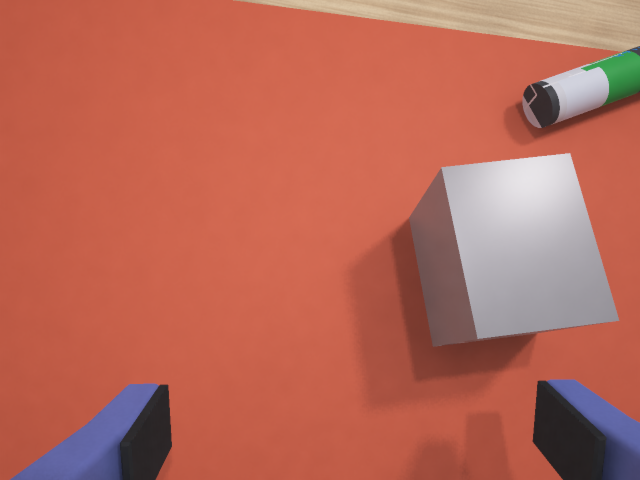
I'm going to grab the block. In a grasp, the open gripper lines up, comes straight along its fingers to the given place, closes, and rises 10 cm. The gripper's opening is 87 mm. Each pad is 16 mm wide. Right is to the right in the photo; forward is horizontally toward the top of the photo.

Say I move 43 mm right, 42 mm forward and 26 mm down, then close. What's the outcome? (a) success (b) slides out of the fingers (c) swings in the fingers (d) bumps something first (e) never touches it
a
